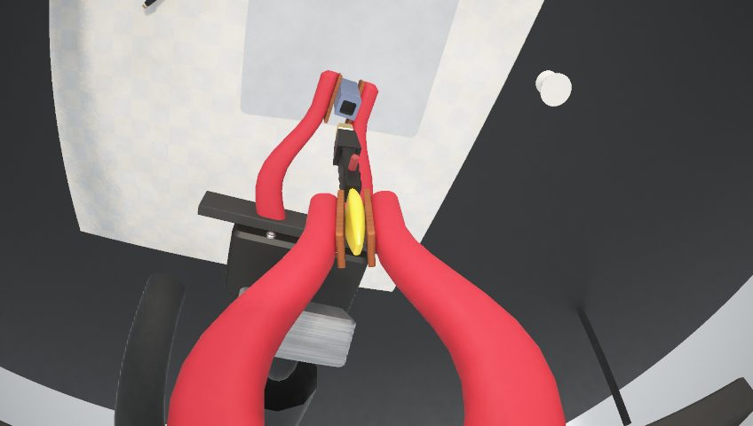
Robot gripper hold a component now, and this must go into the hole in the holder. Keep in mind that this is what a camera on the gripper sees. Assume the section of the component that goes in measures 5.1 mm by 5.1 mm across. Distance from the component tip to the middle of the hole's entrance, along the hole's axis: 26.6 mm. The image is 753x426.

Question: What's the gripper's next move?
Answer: Swing the component's back end 13 degrees to the near side, pivoting on its leading end. Twist it 8 degrees clockwise, as seen from its back end. Move the component 2.4 mm right and 2.2 mm to the far side. Then push it straight in.
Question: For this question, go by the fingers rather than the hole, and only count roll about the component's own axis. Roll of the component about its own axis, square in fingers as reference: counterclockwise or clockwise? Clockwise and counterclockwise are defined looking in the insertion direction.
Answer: Clockwise
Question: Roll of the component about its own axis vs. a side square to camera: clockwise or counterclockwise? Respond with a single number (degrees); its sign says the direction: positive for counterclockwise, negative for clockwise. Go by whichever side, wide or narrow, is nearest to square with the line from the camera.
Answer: -17
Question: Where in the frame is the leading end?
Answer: (343, 128)
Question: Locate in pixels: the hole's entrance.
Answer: (347, 108)
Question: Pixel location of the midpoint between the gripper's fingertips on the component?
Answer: (354, 204)
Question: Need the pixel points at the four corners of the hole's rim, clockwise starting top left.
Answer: (343, 100), (356, 104), (351, 116), (339, 112)
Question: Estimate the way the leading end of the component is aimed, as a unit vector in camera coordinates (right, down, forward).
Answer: [-0.13, -0.75, 0.65]
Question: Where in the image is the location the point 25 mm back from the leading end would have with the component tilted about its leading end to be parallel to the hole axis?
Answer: (346, 161)
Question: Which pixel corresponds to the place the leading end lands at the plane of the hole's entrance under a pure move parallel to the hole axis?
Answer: (341, 103)
